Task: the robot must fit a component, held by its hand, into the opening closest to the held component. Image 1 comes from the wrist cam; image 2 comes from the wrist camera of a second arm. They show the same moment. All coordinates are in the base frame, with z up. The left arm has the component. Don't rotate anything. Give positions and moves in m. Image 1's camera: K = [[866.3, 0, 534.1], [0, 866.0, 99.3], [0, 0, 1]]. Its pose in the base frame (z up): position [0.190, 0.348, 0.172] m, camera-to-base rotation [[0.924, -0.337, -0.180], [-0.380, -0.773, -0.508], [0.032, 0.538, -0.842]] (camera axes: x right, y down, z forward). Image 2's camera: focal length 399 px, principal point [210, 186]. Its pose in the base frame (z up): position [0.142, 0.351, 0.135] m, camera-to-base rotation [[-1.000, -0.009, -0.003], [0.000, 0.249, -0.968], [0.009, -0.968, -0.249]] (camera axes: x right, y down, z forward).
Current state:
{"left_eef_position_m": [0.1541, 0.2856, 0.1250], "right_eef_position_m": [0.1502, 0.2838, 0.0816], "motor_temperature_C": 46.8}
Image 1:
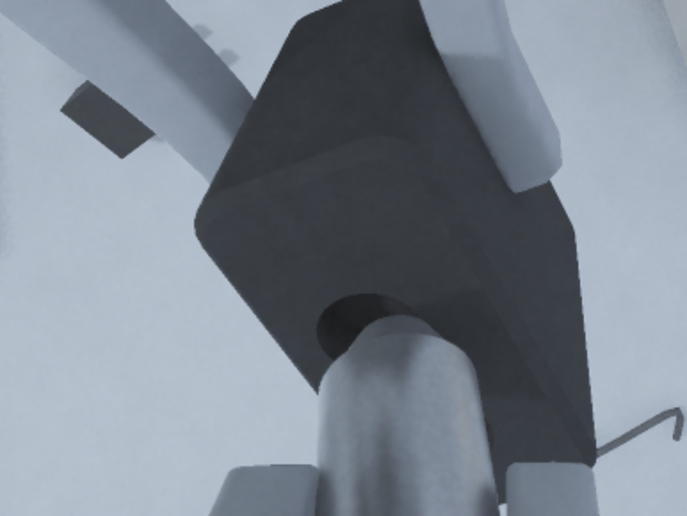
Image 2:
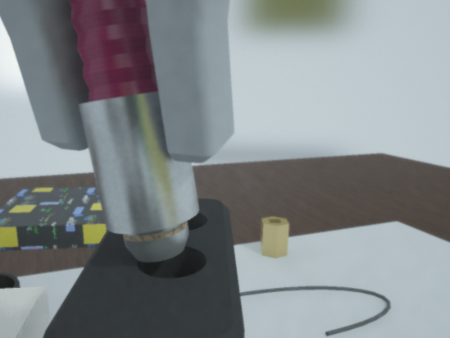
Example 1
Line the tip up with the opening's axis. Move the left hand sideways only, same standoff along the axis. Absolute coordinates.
[0.1519, 0.2873, 0.1249]
